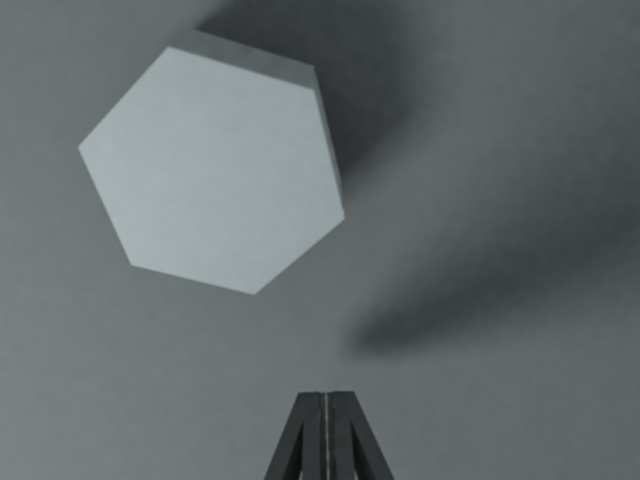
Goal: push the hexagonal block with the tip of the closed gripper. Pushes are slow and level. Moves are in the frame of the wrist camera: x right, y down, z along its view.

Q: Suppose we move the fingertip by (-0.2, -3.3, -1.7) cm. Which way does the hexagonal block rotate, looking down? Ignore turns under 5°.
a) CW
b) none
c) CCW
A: c
